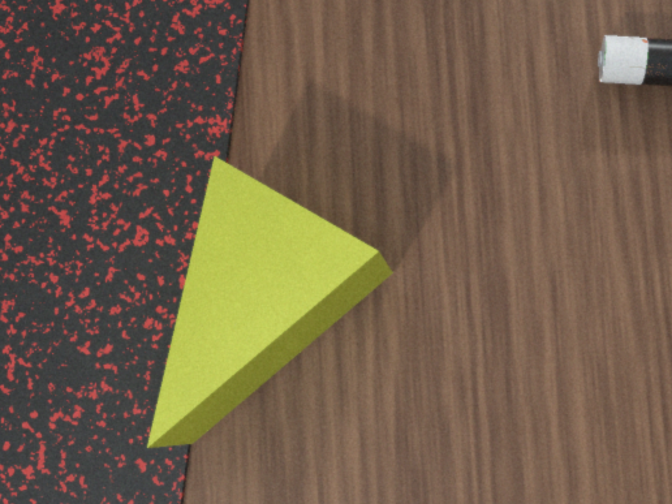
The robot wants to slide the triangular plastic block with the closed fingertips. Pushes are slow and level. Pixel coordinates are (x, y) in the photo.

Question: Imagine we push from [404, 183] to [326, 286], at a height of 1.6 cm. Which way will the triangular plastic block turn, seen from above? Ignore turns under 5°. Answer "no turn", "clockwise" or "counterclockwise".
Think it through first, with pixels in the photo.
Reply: In the photo, it goes mostly down.
The center of mass is at [264, 293]. Projected to the push's height, it's at [268, 295].
The push's line passes right of the center of mass.
Pushing down, right of the center of mass, turns it clockwise.
Answer: clockwise
